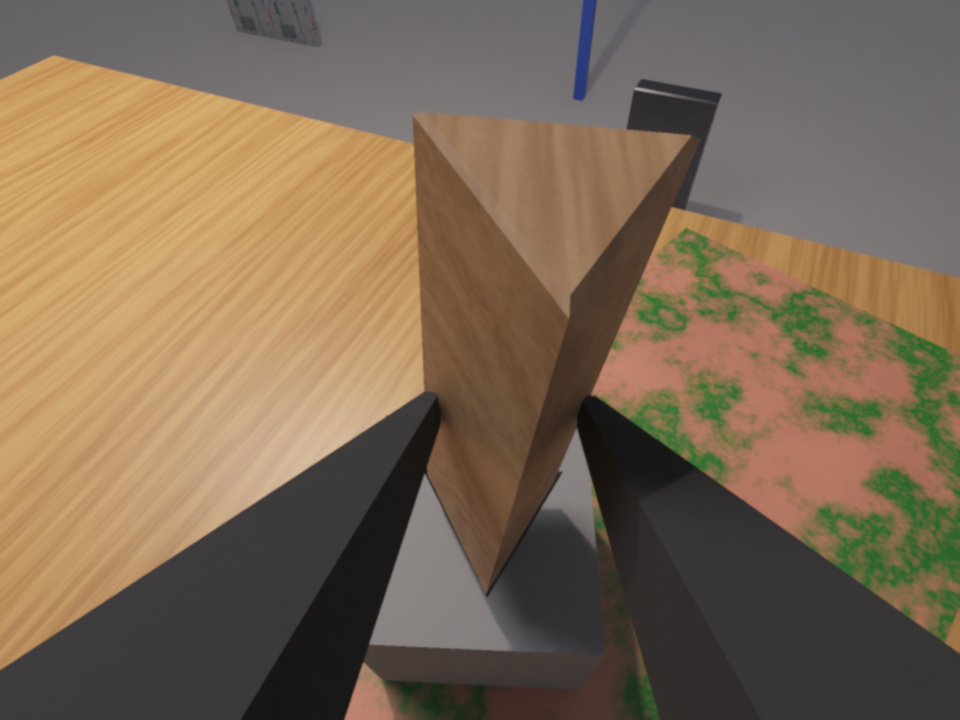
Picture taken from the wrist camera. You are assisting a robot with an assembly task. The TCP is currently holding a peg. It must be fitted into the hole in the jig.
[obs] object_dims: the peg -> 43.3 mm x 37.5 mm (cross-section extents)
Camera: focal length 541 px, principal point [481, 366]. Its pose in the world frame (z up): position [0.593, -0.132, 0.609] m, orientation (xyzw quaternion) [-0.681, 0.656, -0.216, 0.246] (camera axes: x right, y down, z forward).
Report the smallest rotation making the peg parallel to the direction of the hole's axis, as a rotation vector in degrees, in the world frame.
[-5, 3, 0]
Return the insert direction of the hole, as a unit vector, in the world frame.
[0.00, 0.00, -1.00]
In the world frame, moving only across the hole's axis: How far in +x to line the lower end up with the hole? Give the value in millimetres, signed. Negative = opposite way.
6.8
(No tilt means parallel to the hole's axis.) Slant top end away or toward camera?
away
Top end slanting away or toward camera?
toward
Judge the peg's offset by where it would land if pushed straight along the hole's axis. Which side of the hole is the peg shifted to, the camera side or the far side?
The camera side, 6.8 mm.
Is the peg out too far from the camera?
No
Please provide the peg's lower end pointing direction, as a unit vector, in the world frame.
[0.05, 0.09, -0.99]
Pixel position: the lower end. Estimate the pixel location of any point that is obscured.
[488, 515]
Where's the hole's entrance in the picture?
[490, 508]
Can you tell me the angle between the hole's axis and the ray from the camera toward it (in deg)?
23 degrees
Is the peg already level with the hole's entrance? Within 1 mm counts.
no
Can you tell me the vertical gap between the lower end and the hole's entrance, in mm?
10.0 mm
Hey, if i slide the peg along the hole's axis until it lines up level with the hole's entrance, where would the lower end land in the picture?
[489, 526]
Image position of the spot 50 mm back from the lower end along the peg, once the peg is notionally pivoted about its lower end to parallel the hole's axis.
[485, 438]
